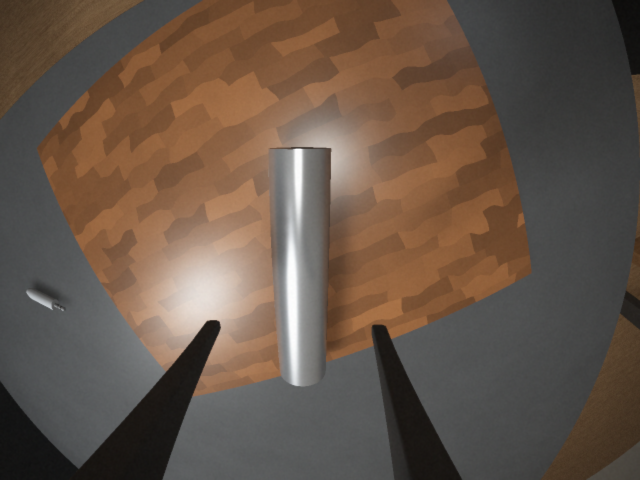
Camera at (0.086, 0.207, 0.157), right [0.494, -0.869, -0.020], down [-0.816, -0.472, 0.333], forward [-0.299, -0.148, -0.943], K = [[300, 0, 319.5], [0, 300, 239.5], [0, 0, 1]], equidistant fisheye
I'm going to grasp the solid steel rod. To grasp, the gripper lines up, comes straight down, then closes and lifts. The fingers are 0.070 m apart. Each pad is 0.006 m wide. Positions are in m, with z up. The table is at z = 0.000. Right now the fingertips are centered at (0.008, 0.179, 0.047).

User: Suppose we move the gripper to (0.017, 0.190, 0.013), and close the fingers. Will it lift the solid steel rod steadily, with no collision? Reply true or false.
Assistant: true

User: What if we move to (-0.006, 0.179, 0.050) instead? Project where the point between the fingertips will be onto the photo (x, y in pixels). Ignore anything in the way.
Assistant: (279, 352)

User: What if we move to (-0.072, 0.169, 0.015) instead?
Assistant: (259, 384)

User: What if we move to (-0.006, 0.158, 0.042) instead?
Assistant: (320, 359)

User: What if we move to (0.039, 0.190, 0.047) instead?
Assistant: (304, 264)
